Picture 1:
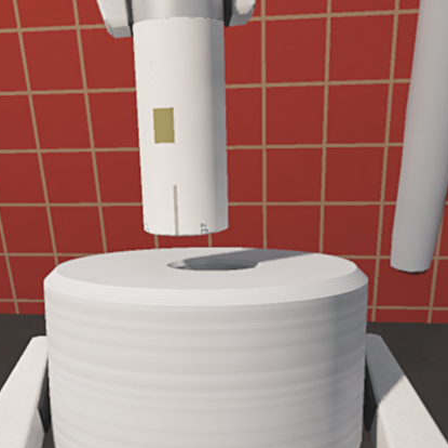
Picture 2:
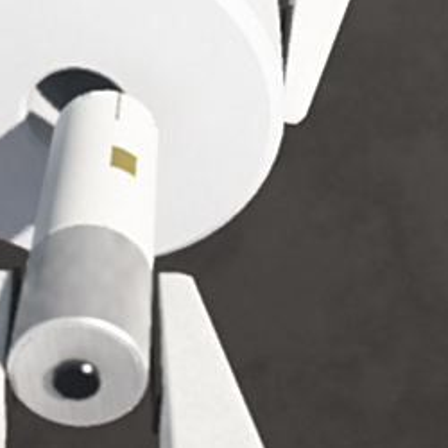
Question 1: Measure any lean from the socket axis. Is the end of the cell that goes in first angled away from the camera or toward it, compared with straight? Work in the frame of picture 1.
away
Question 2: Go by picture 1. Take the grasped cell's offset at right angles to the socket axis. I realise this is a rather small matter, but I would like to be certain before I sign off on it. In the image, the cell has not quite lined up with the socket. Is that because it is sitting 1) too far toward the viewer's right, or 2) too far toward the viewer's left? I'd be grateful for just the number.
2
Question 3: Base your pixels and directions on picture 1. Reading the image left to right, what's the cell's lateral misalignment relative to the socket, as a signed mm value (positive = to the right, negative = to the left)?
-5 mm
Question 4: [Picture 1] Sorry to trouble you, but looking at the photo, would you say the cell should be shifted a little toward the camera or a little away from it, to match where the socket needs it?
away
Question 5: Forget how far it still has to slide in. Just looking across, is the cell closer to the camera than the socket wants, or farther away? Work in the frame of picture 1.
closer
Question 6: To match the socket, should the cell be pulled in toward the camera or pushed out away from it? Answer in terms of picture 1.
Pushed out
